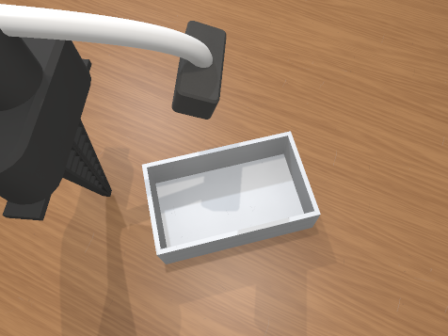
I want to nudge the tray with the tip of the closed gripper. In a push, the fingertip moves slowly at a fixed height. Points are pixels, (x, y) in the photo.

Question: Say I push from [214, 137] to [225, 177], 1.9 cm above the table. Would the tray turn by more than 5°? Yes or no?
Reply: No

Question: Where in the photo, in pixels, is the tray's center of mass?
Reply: [229, 198]

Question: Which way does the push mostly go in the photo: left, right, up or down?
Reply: down
